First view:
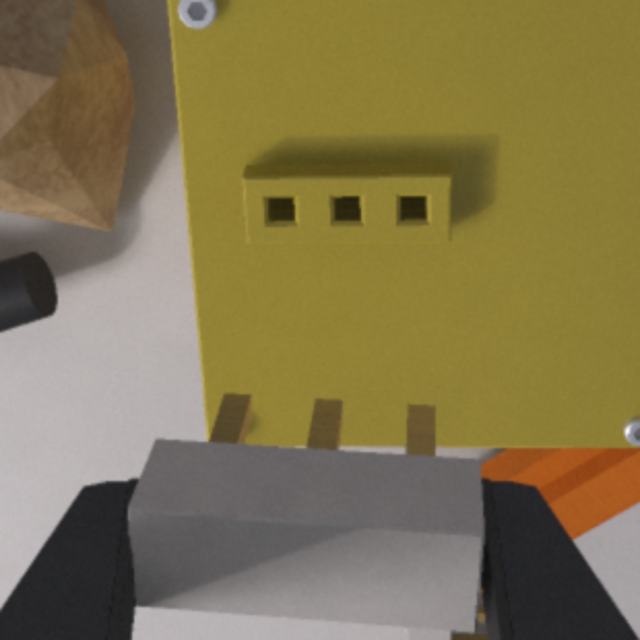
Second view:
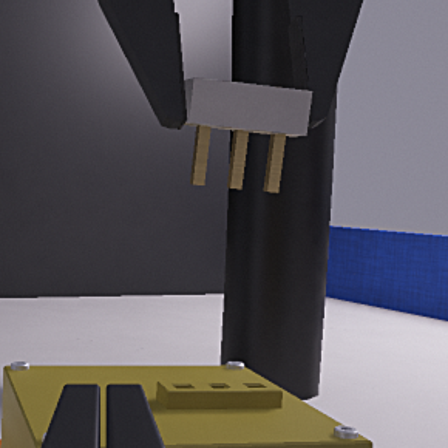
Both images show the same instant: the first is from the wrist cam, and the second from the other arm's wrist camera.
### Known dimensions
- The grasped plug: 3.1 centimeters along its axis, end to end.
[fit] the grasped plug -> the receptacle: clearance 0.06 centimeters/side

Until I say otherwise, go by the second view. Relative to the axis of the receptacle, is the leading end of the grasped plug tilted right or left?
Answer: Left
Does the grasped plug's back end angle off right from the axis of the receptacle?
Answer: Yes
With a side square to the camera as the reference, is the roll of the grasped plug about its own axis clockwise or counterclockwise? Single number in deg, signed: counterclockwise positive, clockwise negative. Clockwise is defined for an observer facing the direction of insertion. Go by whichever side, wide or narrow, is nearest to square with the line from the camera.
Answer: 19
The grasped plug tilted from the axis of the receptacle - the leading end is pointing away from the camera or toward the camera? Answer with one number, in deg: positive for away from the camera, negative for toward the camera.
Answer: 2
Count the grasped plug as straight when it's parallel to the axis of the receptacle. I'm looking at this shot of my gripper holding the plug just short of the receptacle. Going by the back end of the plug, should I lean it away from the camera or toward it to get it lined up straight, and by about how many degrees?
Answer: Away from the camera, 2°
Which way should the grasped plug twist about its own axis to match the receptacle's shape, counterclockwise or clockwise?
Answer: Counterclockwise
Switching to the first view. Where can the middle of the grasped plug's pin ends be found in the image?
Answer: (328, 411)
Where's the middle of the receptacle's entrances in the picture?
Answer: (347, 210)
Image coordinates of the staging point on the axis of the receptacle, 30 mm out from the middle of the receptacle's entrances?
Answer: (342, 291)
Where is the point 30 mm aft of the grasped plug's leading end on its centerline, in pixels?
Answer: (304, 564)
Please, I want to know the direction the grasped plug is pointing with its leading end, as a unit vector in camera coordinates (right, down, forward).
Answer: [0.10, -0.38, 0.92]
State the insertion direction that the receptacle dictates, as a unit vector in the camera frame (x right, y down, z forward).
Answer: [0.05, -0.42, 0.90]
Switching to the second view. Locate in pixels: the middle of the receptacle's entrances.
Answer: (219, 385)
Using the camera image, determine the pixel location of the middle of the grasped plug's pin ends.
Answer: (234, 188)
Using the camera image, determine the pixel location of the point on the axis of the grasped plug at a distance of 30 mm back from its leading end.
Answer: (246, 89)
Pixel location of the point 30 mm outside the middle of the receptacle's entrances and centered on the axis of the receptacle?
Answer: (224, 292)
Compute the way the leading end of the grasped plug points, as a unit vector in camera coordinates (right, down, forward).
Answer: [-0.10, 0.98, 0.15]
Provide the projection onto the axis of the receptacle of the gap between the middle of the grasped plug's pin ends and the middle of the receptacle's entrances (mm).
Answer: 62.6 mm
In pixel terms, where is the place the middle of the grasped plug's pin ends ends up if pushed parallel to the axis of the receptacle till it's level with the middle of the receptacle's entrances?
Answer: (222, 386)
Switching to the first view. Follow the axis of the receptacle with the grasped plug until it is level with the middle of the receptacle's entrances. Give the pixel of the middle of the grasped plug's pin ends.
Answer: (342, 208)
